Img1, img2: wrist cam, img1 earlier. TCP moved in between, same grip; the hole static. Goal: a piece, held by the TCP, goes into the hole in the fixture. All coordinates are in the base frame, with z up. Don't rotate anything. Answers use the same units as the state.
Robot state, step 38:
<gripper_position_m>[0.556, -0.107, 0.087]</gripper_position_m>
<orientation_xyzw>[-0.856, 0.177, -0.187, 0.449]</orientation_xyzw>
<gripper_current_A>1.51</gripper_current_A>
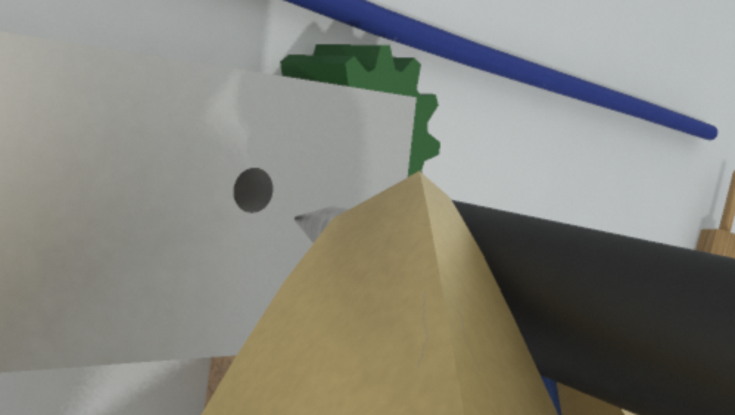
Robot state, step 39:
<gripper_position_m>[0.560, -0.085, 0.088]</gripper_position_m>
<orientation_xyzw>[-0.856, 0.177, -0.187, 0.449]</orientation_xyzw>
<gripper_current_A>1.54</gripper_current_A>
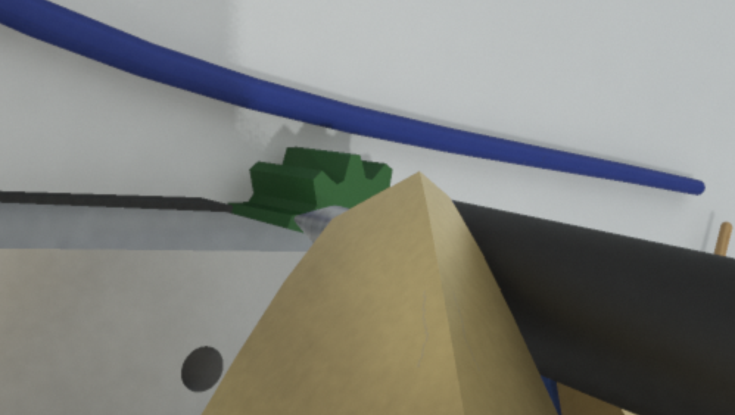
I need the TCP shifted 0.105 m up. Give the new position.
[0.560, -0.085, 0.193]

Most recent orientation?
[-0.856, 0.177, -0.187, 0.449]
